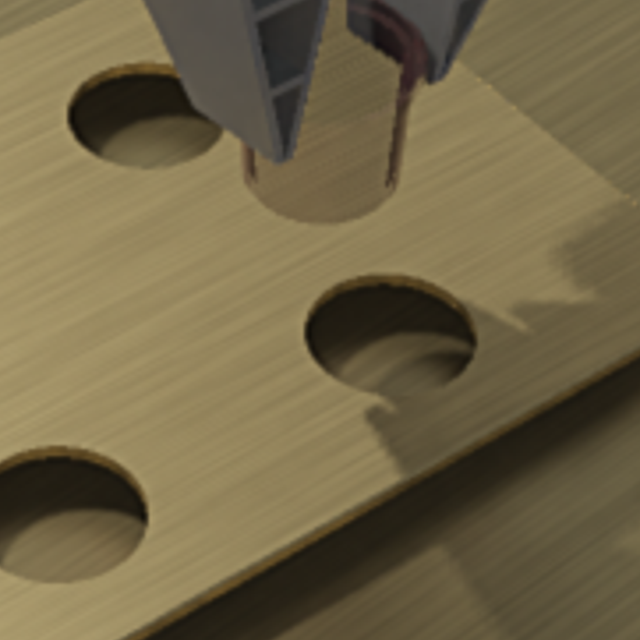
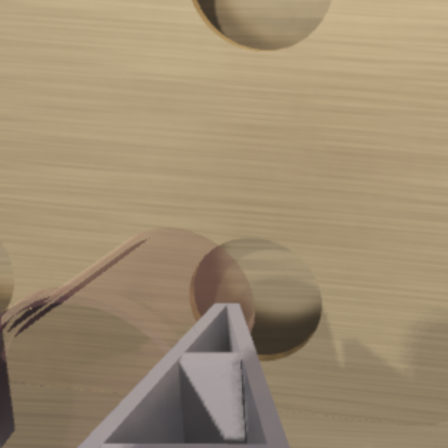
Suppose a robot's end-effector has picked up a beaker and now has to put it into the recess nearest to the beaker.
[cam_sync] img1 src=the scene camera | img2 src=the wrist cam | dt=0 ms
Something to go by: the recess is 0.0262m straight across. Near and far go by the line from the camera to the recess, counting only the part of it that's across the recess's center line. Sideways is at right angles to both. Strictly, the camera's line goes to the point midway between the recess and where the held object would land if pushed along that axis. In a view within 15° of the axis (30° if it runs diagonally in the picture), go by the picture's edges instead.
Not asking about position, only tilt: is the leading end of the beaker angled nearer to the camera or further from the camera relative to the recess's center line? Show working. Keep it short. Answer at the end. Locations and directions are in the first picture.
Leading end at (321, 165)
20 mm back along its center line: (325, 68)
If it were straight, that would be at (328, 61)
The difference has a component of 6.9 px nearer to the camera
At about 4.54 px/mm, that's 6.9 / 4.54 = 1.5 mm
Its back end leans asin(1.5 / 20) = 4° that way, so its leading end points further from the camera
Answer: Further
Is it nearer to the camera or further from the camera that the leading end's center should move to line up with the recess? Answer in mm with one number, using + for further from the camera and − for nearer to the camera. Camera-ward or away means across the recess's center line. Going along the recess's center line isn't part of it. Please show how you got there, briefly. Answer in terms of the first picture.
The first picture: leading end at (321, 165), recess at (390, 333)
The second picture: leading end at (179, 300), recess at (255, 301)
Let g be the gap along the axis, d the offset away from the first picture's camera, and s the offset to the right in the first picture
s ≈ -12.3 mm
In the first picture it looks 23.7 mm out along the axis: 0.71 g + 0.71 d + 0.01 s = 23.7
In the second picture it looks 5.3 mm out along the axis: 0.55 g - 0.81 d + 0.22 s = 5.3
Solving: g = 25.9 mm, d = 7.7 mm
Answer: -7.7
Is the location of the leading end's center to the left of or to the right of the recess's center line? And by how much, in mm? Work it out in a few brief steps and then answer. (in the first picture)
Leading end at (321, 165), recess at (390, 333)
Gap along the axis ≈ 26.0 mm
Pushed straight in, it lands at (312, 291)
Its miss has a component of 81.0 px to the left
Scale that way ≈ 6.59 px/mm
Offset = 81.0 / 6.59 = 12.3 mm
Answer: 12.3 mm left
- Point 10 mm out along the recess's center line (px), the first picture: (394, 286)
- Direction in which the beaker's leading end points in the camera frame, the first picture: [0.01, 0.66, 0.75]
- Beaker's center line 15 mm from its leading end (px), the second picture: (123, 362)
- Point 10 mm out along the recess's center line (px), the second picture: (238, 329)
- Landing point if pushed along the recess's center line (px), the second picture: (236, 231)
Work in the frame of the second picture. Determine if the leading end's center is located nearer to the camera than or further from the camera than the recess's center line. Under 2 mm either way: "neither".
Nearer
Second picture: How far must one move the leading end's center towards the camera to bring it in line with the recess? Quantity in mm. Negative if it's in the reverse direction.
-10.0
